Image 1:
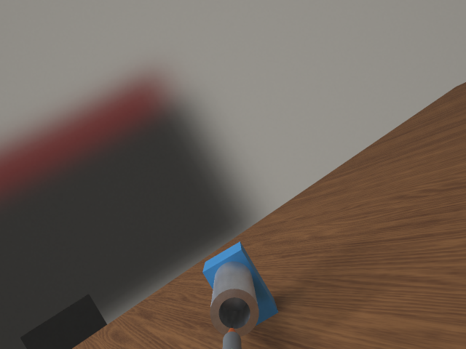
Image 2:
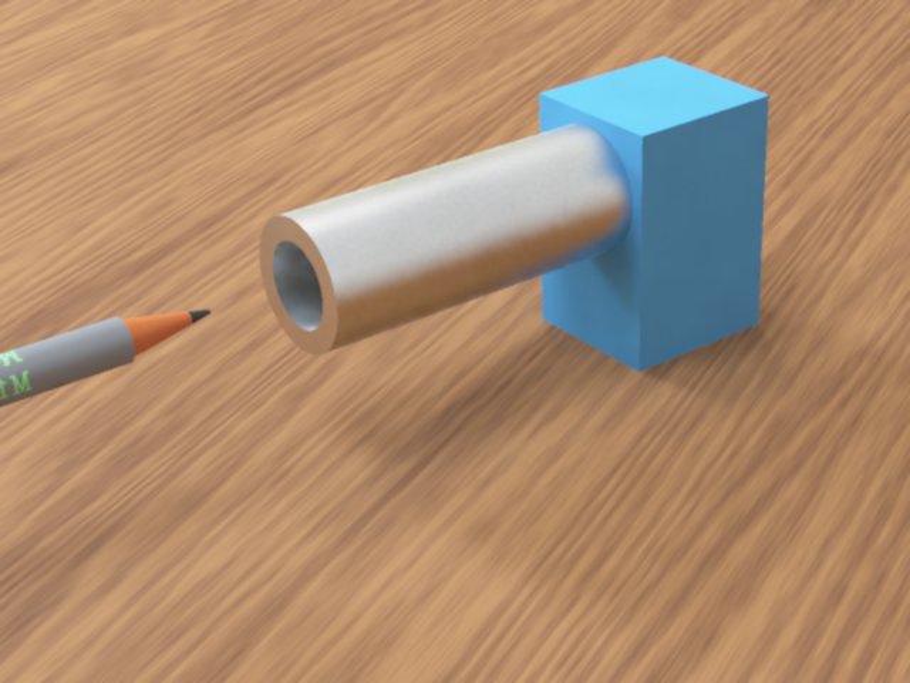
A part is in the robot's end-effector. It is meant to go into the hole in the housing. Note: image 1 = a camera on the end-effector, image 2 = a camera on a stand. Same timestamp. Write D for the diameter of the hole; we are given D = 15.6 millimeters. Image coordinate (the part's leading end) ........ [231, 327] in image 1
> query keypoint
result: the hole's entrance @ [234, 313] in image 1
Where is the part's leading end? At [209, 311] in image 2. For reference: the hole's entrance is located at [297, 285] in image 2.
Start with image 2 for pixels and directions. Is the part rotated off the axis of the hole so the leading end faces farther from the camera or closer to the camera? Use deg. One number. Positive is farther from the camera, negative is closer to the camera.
0

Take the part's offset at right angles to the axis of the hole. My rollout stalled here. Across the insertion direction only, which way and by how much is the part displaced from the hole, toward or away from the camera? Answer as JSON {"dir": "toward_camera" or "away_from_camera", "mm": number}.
{"dir": "away_from_camera", "mm": 1.7}

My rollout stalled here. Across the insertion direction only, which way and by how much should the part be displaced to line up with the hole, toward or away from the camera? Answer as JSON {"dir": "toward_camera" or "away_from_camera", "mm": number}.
{"dir": "toward_camera", "mm": 1.7}
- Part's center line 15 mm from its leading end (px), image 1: [232, 339]
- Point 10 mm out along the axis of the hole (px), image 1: [234, 320]
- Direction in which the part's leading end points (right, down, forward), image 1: [-0.01, -0.02, 1.00]
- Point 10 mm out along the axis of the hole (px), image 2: [245, 303]
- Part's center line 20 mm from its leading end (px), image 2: [99, 348]
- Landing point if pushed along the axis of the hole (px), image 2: [291, 283]
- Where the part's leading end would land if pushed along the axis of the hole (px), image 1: [231, 315]

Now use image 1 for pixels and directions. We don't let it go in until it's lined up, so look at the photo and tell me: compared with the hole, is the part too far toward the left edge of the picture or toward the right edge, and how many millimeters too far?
Toward the left edge, 1.4 mm

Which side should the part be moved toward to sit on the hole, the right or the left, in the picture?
right
